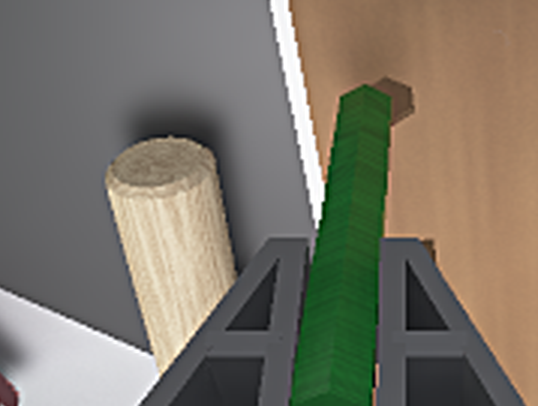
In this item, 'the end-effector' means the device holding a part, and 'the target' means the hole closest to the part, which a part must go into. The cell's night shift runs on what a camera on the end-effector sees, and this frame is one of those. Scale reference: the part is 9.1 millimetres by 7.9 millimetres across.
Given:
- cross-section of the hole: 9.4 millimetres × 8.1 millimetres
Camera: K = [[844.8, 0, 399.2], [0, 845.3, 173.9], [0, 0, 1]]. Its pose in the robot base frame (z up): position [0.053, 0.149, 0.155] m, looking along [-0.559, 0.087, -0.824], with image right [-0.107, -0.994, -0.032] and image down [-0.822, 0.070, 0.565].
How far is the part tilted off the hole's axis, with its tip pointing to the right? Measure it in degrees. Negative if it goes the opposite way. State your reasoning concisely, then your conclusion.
Tip at [366, 109]
50 mm back along its center line: [339, 345]
If it were straight, that would be at [335, 346]
The difference has a component of 3.5 px to the right
At about 9.43 px/mm, that's 3.5 / 9.43 = 0.4 mm
Its rear end leans asin(0.4 / 50) = 0° that way
=> 0
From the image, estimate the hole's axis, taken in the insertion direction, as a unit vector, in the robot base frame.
[0.00, 0.00, -1.00]
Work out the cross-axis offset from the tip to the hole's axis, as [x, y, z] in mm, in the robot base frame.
[-2.7, -2.9, 0.0]
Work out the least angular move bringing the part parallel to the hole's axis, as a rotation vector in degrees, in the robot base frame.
[0, 0, 0]
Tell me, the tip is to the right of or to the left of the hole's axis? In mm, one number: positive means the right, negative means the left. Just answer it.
-3.4
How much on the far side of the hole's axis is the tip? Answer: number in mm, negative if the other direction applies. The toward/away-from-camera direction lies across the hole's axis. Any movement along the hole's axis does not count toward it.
-2.0
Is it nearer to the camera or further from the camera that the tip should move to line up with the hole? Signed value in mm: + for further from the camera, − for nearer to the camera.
2.0
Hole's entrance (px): [388, 102]
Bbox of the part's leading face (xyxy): [340, 85, 391, 133]
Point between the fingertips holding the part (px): [347, 274]
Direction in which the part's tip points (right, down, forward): [0.02, -0.56, 0.83]
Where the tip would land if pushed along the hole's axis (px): [368, 88]
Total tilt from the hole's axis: 0°
